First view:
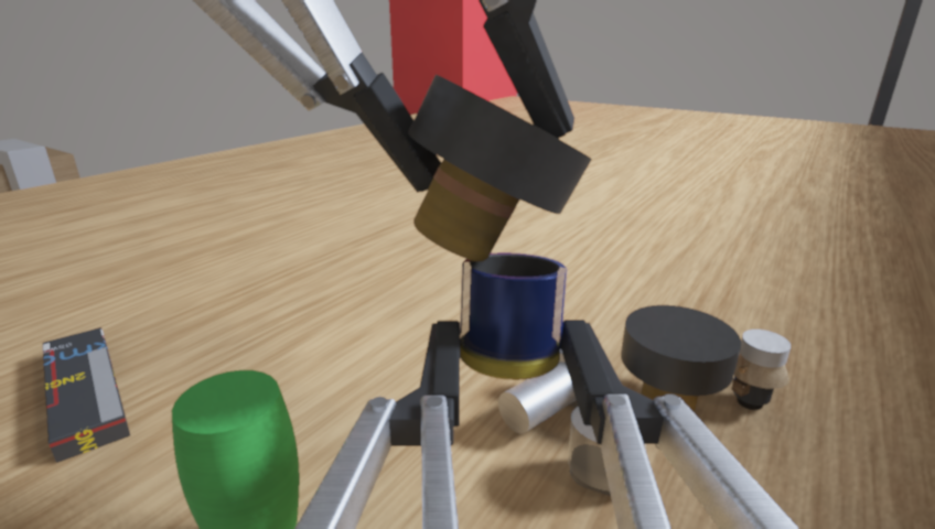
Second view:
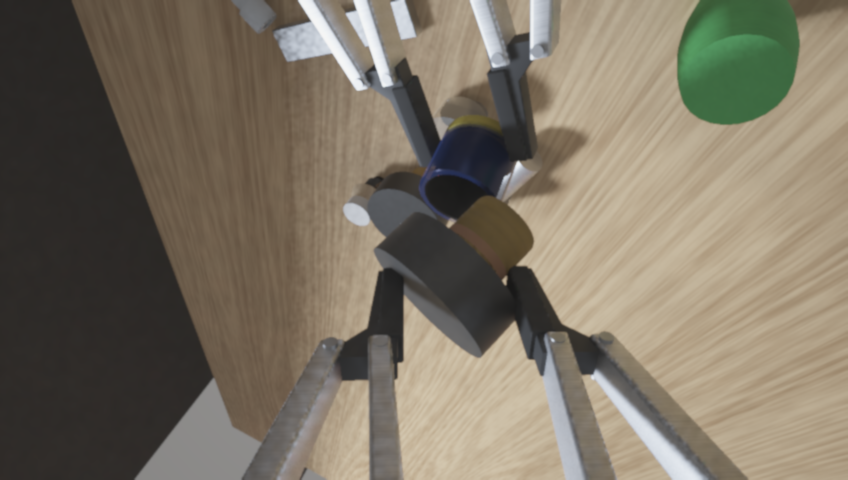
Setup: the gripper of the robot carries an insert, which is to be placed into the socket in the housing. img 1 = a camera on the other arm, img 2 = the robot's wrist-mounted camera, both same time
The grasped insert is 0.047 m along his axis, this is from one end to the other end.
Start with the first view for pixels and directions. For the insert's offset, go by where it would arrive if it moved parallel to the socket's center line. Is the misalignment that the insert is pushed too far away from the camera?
Yes
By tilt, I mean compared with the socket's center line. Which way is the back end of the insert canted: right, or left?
It's canted right.
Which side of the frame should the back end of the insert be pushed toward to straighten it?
Left
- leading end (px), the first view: x=449, y=241
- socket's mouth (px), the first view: x=514, y=264
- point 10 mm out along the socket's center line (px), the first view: x=515, y=236
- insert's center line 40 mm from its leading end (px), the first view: x=503, y=137
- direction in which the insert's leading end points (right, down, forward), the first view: [-0.46, 0.85, 0.25]
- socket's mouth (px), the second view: x=458, y=199
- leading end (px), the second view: x=507, y=222
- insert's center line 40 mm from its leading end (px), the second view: x=438, y=290
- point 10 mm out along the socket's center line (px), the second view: x=450, y=217
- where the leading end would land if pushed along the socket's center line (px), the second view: x=511, y=210
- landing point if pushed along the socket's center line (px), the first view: x=449, y=258
